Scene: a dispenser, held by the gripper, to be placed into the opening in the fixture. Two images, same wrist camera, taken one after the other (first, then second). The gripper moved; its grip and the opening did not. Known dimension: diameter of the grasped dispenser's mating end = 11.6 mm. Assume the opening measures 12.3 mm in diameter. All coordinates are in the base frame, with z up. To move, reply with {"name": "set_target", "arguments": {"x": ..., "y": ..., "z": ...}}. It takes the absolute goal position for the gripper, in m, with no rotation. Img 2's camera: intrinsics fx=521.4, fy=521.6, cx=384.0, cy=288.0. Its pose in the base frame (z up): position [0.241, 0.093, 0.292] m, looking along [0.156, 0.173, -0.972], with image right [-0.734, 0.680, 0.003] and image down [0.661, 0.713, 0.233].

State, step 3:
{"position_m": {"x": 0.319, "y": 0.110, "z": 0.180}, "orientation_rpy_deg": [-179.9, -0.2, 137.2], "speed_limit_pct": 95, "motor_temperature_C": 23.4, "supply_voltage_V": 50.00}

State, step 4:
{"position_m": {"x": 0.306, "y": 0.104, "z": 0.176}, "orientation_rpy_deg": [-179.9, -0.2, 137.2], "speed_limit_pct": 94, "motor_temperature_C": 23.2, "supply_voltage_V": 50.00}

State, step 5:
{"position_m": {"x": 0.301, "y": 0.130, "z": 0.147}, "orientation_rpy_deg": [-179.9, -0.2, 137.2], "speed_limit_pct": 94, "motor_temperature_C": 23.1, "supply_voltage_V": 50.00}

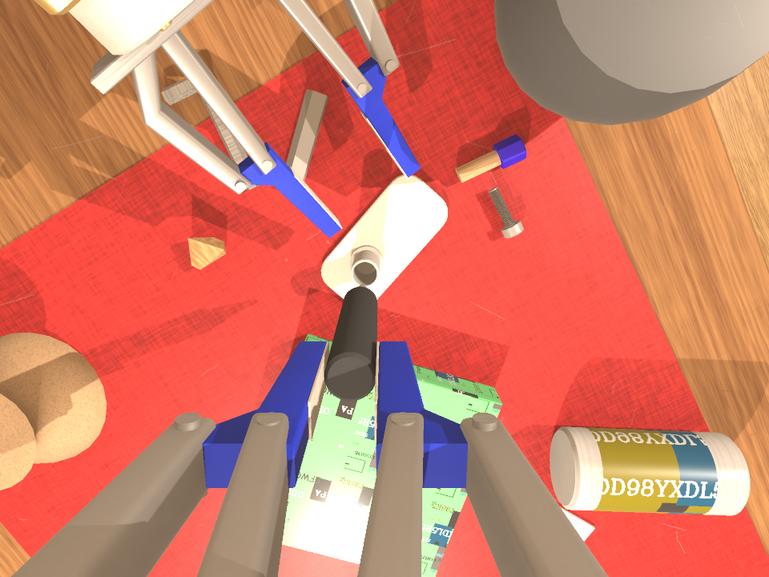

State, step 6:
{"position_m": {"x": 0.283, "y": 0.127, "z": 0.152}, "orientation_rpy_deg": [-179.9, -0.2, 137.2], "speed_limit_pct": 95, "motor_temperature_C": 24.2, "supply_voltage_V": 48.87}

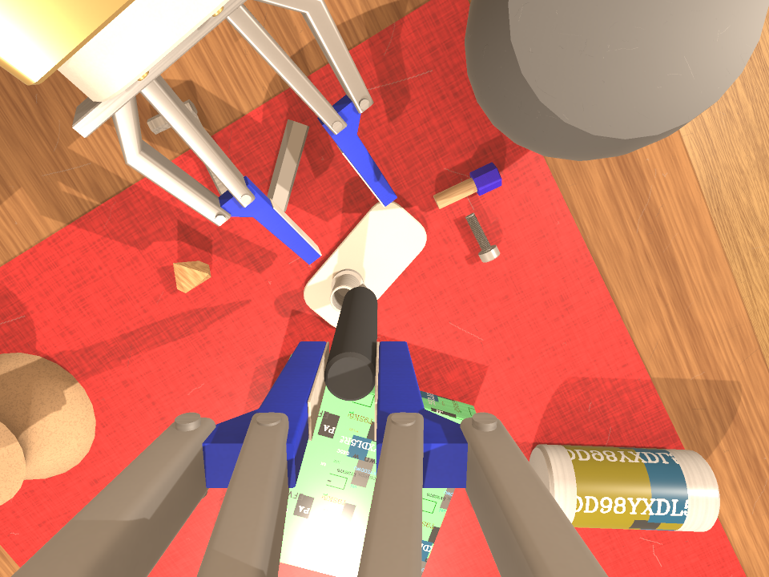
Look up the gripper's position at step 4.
{"x": 0.306, "y": 0.104, "z": 0.176}
